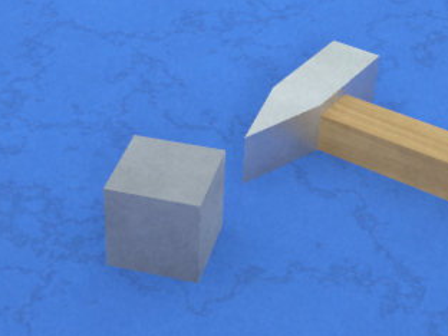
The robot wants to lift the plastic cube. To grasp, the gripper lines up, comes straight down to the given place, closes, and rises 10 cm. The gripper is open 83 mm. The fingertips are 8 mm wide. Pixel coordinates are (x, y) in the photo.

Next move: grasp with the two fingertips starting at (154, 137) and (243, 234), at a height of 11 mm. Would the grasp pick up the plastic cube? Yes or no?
No
